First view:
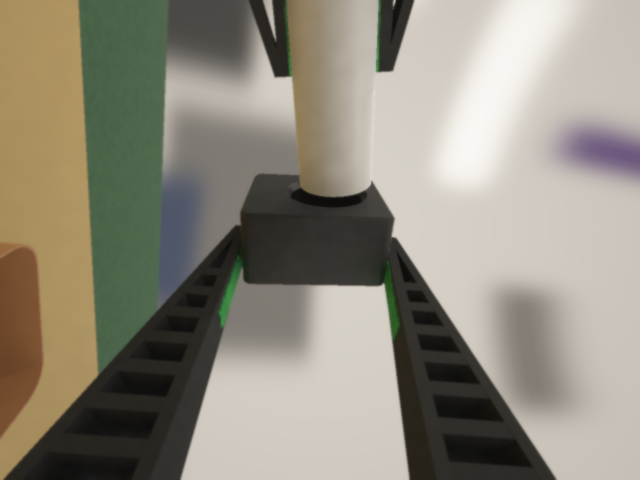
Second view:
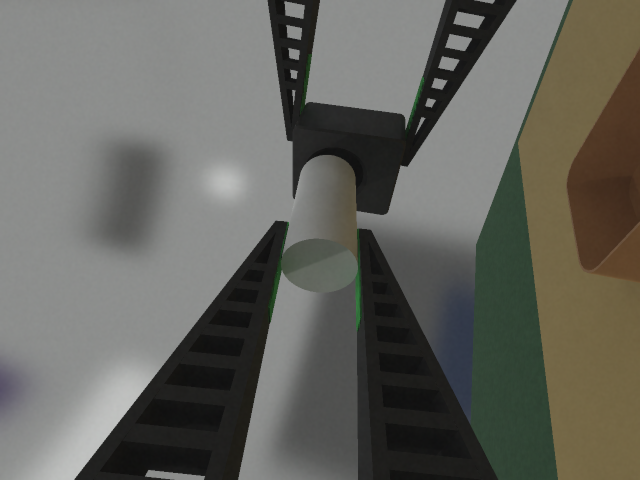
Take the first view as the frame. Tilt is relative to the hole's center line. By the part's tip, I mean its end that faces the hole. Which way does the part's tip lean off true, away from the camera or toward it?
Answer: Away
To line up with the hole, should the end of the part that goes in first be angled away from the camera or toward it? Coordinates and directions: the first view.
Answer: toward
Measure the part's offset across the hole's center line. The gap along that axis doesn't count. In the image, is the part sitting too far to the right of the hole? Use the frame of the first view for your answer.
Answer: Yes
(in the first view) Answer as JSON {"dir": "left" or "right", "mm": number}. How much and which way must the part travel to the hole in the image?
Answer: {"dir": "left", "mm": 3}
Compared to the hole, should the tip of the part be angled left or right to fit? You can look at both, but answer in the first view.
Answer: Left.
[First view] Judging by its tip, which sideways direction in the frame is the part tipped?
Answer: Right
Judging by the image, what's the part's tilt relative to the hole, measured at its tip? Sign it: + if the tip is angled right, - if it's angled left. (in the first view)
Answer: 5°
